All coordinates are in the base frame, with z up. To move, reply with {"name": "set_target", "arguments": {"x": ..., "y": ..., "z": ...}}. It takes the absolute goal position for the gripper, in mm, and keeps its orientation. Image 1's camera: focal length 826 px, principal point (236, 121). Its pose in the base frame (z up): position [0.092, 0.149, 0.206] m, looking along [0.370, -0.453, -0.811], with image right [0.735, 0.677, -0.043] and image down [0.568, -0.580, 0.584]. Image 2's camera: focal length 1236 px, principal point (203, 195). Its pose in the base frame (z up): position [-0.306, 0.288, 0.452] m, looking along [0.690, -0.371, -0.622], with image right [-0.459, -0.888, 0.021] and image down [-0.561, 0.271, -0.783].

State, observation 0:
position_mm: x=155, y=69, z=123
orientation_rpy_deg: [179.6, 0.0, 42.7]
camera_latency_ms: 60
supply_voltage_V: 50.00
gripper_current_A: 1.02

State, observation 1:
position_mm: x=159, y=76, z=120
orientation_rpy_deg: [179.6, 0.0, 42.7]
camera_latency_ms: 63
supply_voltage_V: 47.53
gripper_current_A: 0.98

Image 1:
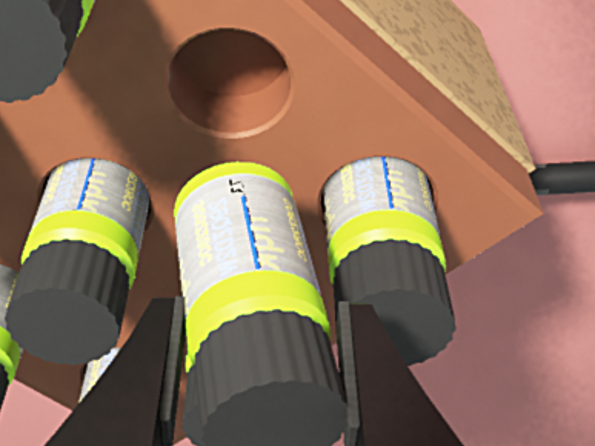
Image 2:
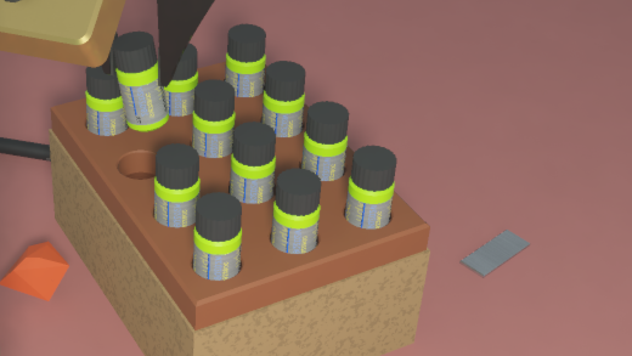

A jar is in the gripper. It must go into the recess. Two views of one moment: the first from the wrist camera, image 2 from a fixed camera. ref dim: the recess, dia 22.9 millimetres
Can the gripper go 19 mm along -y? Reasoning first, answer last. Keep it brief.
Now at x=159, y=76, z=120
Move by x=0, y=-19, z=0
x: 159 + 0 = 159
y: 76 - 19 = 57
z: 120 + 0 = 120
Final answer: {"name": "set_target", "arguments": {"x": 159, "y": 57, "z": 120}}
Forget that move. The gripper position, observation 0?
x=155, y=69, z=123
